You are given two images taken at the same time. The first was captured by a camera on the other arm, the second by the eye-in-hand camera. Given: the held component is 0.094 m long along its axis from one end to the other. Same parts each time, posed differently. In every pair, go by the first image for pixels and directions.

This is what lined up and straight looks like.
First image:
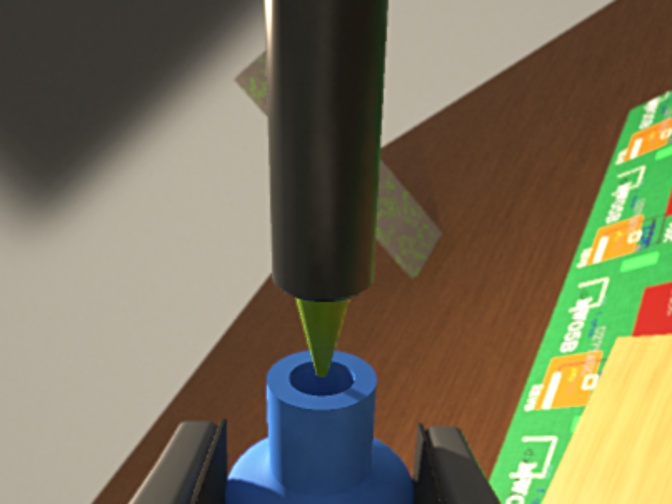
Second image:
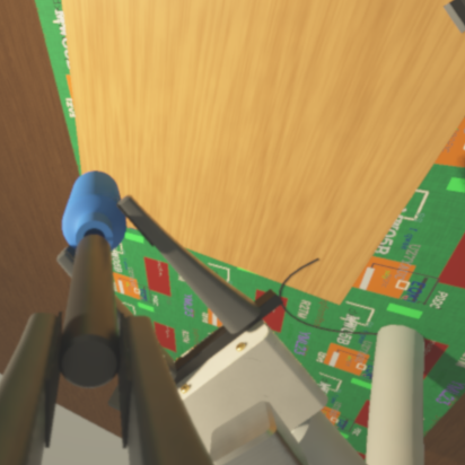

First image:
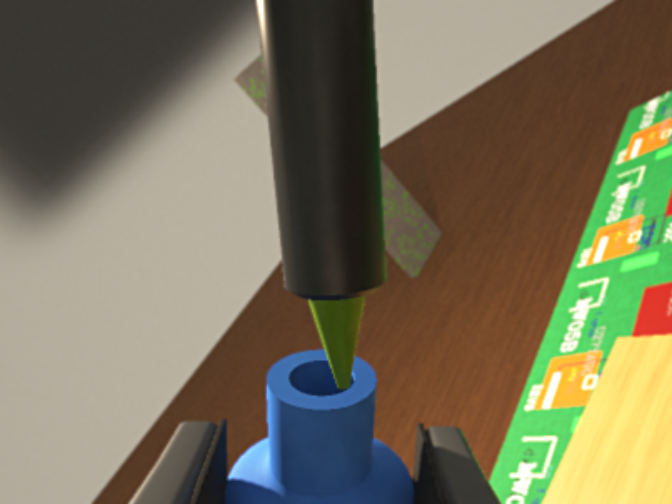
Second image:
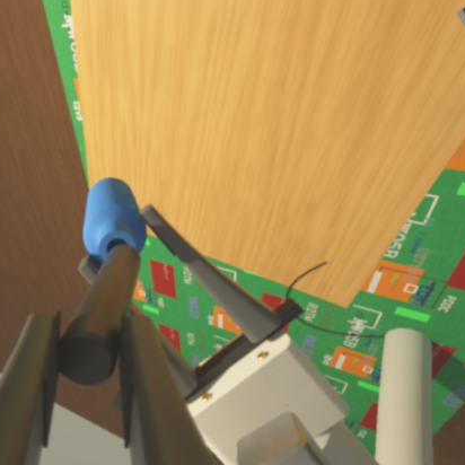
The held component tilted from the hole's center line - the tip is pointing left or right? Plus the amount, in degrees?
right, 5°
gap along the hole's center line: 0.1 cm

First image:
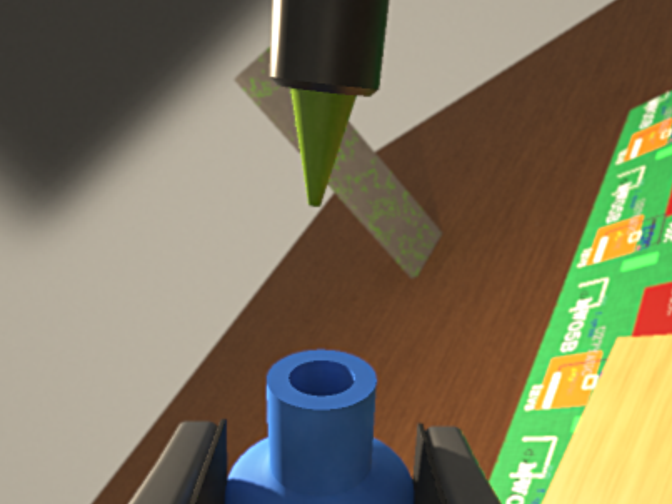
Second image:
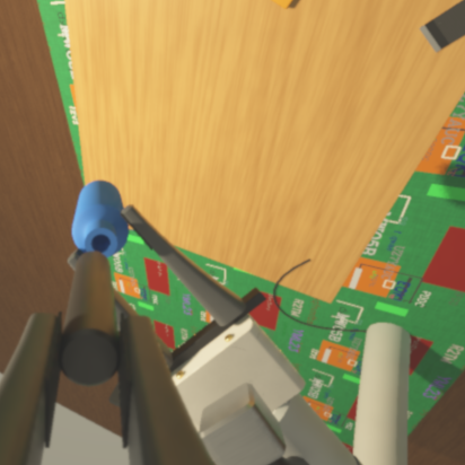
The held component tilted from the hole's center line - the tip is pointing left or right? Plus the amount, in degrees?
left, 4°
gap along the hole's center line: 2.6 cm
